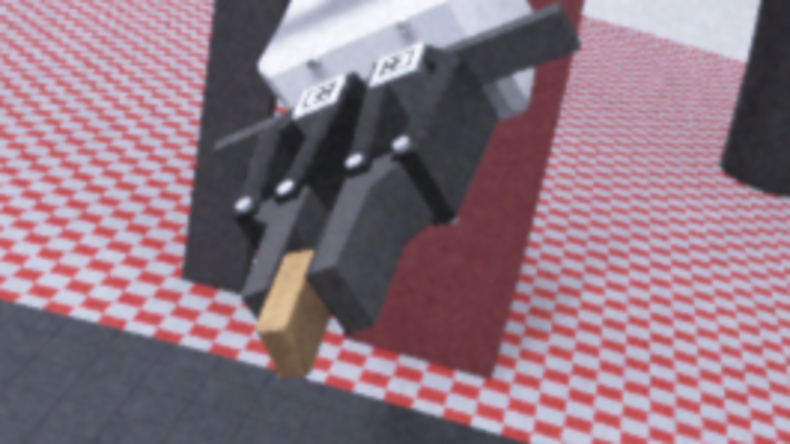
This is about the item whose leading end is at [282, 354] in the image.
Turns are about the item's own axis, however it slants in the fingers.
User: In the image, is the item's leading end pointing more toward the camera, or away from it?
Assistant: toward

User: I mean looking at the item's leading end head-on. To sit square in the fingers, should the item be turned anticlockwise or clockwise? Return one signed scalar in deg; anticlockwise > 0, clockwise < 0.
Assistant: 10

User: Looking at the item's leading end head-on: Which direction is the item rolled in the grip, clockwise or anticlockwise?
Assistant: clockwise

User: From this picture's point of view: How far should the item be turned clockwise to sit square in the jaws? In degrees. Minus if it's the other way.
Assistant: -10
